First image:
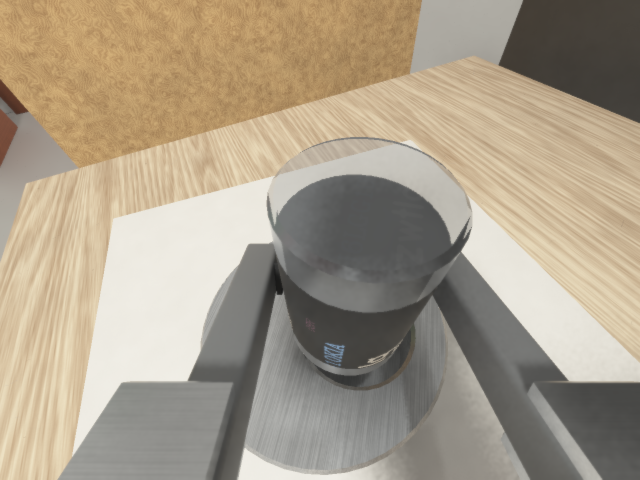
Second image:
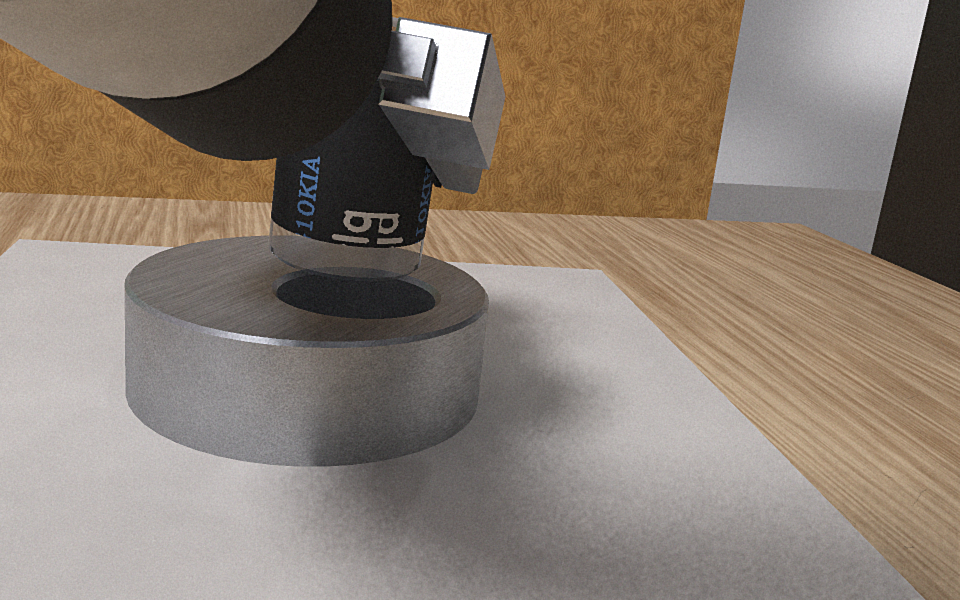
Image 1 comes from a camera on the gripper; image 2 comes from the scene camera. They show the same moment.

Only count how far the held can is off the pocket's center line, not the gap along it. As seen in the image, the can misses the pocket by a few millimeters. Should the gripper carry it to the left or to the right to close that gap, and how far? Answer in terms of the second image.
To the right, 5 mm

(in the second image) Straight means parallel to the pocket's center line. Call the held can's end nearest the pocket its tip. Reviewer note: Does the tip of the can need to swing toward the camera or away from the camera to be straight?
The tip needs to swing 1.6° toward the camera.

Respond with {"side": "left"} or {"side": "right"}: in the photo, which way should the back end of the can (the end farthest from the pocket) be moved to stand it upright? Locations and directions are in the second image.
{"side": "left"}

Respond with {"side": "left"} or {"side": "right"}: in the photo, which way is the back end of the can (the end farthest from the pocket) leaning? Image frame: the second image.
{"side": "right"}

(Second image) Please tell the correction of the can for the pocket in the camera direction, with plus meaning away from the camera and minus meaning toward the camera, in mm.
-2 mm

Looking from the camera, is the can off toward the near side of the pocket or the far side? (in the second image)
Far side

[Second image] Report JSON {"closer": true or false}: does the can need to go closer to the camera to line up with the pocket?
{"closer": true}
